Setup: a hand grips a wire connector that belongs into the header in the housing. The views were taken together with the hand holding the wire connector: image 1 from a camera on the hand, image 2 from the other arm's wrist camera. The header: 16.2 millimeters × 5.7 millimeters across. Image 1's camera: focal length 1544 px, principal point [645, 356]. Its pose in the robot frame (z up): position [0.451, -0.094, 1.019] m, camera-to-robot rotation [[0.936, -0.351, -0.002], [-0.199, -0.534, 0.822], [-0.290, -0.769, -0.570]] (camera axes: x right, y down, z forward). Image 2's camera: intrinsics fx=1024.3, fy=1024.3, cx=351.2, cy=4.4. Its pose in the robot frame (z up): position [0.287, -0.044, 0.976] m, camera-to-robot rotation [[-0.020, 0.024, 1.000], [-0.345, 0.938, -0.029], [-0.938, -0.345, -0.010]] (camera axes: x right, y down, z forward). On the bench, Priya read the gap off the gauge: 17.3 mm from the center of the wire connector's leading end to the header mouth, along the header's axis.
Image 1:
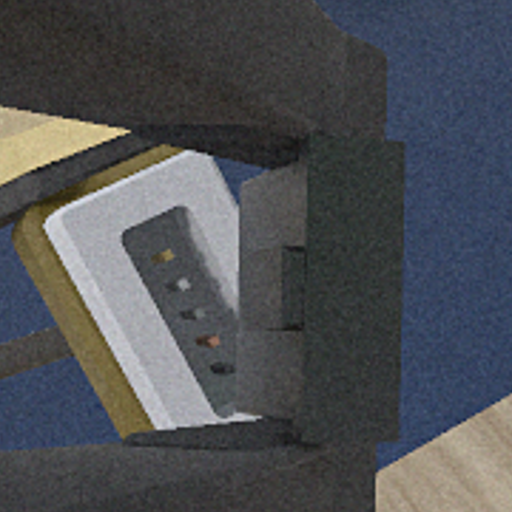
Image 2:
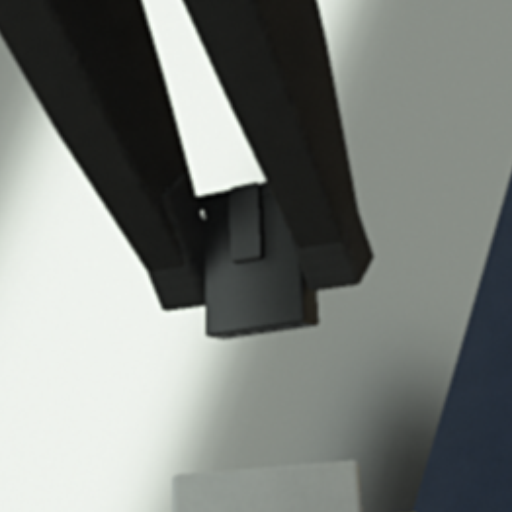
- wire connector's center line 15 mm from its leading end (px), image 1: [331, 292]
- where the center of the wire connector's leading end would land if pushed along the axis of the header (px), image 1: [224, 303]
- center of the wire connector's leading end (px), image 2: [262, 331]

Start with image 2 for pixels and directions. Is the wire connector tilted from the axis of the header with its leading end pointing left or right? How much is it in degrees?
0 degrees
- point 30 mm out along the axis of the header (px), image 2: [257, 235]

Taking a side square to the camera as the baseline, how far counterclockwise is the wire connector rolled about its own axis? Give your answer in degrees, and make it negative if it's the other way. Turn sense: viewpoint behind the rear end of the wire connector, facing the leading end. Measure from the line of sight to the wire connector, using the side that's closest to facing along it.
-29
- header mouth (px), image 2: [266, 468]

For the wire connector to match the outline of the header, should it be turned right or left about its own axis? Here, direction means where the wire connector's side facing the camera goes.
right
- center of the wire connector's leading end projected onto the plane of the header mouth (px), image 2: [267, 468]
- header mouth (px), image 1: [202, 312]
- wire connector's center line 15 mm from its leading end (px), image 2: [258, 222]

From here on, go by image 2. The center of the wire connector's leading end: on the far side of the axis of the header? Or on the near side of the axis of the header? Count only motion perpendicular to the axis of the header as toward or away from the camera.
far side

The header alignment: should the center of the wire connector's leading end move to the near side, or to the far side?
near side
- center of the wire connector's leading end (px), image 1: [274, 298]
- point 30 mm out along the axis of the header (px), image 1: [294, 305]
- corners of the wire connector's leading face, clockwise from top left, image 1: [239, 181], [314, 186], [309, 413], [234, 413]

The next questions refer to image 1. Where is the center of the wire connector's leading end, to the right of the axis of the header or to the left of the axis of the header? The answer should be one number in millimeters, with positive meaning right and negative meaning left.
+1.7

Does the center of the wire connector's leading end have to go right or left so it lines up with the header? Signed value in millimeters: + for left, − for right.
+1.7
